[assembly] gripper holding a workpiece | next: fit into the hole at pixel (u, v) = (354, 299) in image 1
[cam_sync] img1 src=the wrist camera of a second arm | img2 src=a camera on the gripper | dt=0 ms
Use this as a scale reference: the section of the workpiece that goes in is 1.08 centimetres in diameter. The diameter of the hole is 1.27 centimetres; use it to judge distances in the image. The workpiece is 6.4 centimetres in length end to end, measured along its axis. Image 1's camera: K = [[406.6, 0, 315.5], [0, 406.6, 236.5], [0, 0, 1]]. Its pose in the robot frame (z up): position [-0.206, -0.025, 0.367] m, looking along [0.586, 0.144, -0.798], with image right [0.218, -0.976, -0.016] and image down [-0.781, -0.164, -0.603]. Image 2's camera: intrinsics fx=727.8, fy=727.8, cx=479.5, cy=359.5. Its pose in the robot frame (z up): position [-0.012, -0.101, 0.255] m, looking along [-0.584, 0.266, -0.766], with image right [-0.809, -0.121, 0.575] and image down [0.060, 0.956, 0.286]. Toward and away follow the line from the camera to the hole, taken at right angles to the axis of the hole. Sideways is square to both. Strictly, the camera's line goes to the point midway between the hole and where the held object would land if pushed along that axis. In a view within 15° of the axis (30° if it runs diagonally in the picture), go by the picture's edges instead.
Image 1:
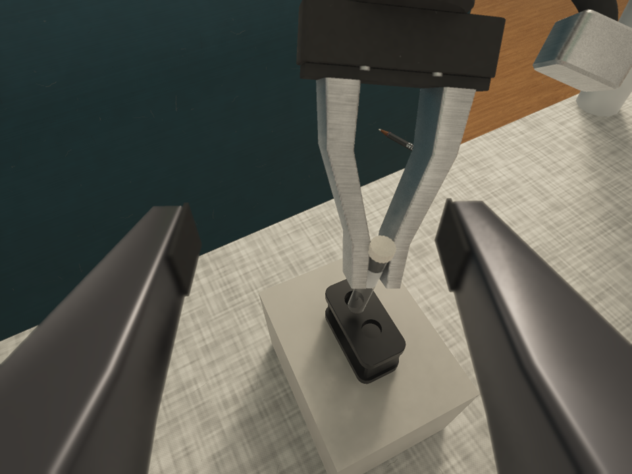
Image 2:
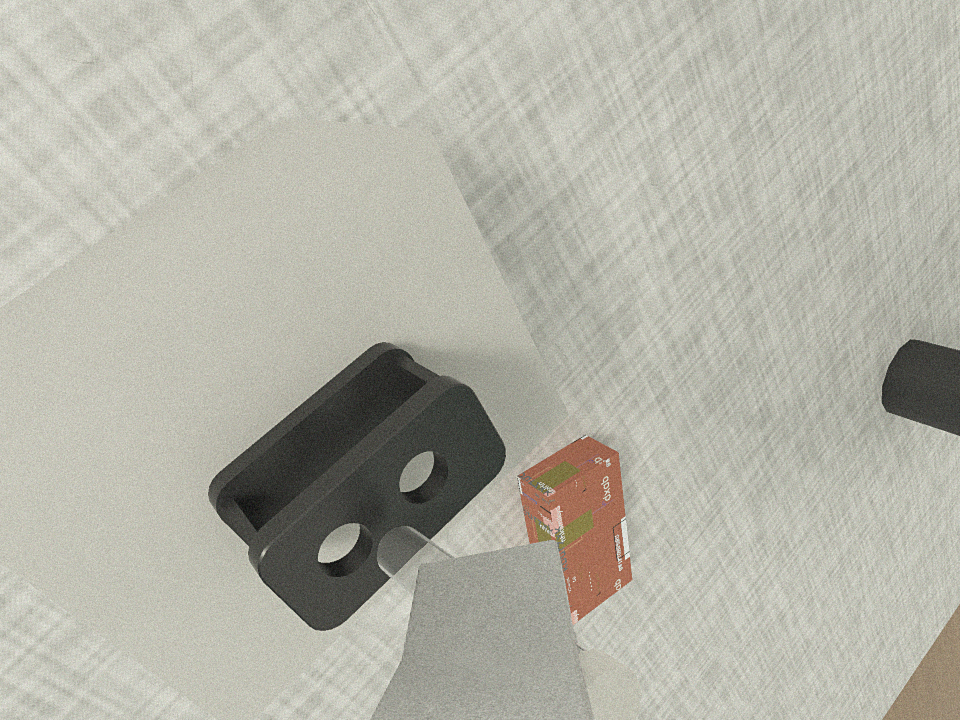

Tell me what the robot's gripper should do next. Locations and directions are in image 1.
Tilt the workpiece's tail end 9° left and 2° toward the camera, pivoting on its tip. Shift the workpiece 1.7 mm left and 8.7 mm away from the camera. Then push it straight in.
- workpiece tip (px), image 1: (355, 306)
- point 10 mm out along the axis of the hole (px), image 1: (355, 291)
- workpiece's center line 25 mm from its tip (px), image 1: (365, 285)
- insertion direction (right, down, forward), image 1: [0.02, 0.60, 0.80]
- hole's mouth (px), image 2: (345, 550)
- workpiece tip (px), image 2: (397, 548)
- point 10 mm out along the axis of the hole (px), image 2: (367, 574)
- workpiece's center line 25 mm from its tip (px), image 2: (460, 597)
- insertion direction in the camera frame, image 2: [-0.57, -0.29, 0.77]
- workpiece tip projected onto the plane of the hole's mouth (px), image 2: (382, 533)
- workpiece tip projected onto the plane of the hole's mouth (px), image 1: (355, 311)
